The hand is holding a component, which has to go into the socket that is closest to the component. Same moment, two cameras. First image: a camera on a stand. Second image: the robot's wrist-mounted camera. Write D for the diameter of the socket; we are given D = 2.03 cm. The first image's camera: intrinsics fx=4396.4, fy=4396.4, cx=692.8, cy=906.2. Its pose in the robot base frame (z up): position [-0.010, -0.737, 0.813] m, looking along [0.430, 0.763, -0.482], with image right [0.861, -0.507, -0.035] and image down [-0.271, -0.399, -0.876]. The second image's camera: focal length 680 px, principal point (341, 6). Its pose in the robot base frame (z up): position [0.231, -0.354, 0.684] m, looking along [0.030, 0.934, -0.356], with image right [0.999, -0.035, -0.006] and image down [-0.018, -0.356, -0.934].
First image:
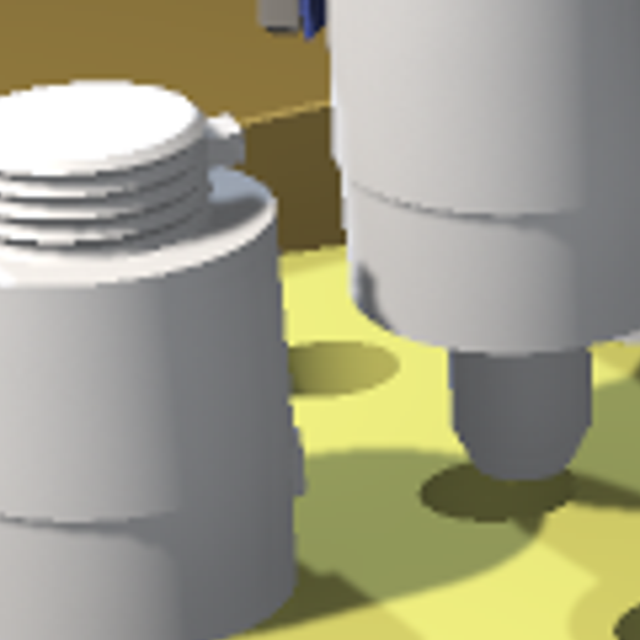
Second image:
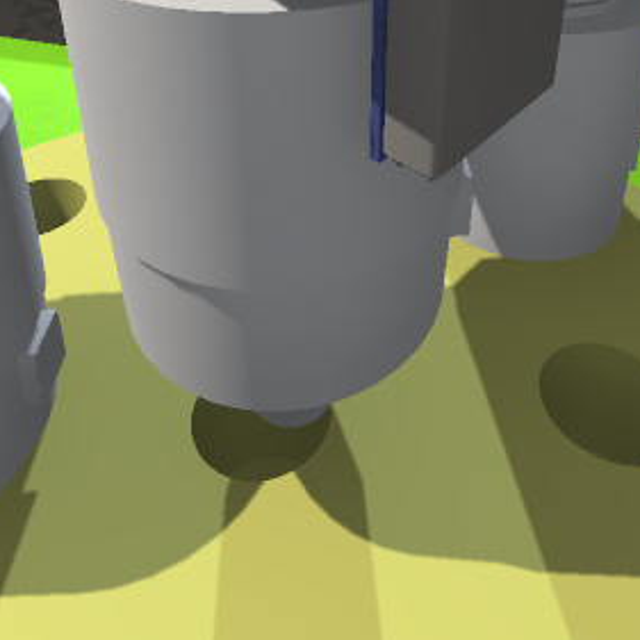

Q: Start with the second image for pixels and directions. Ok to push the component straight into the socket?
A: No. Tilt the component's top 3.2 deg farther from the camera, pivoting on its tip. Move the component 0.47 cm left and 0.16 cm closer to the camera. Then slide it straight in.
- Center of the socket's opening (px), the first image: (499, 489)
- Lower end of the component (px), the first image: (522, 459)
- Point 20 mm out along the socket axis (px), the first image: (490, 340)
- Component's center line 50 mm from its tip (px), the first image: (512, 82)
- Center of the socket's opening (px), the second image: (261, 411)
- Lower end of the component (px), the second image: (292, 386)
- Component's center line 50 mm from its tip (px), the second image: (280, 94)
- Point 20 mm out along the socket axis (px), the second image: (254, 304)
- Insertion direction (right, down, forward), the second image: [0.01, 0.93, 0.36]
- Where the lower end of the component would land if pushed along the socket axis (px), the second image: (293, 397)
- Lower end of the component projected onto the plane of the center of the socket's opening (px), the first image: (523, 475)
